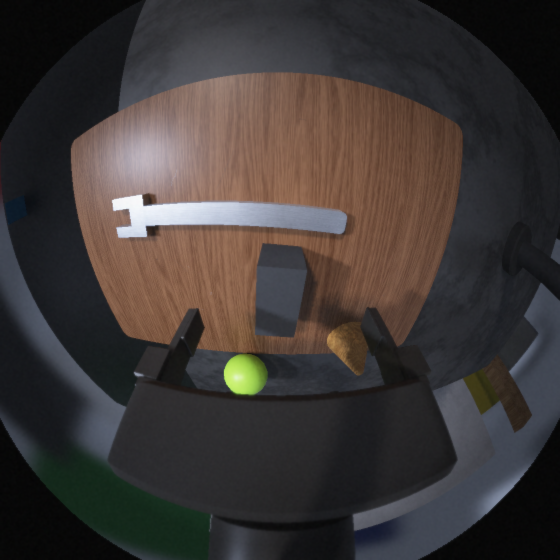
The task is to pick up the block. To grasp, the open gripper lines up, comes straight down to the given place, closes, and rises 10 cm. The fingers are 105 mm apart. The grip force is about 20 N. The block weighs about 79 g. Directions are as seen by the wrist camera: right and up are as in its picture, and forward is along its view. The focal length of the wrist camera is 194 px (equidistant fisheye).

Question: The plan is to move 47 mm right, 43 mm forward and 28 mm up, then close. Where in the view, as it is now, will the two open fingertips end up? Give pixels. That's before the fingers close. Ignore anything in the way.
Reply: (274, 275) and (389, 275)

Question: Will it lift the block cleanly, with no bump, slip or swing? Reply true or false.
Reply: false

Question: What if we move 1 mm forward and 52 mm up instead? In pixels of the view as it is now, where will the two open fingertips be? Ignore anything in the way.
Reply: (202, 239) and (362, 238)

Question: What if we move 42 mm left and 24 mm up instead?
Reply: (150, 281) and (299, 280)

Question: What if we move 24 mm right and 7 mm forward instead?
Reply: (239, 317) and (388, 313)

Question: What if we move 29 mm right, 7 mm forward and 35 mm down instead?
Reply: (248, 365) and (388, 357)

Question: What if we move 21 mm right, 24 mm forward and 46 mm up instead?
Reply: (240, 251) and (374, 252)
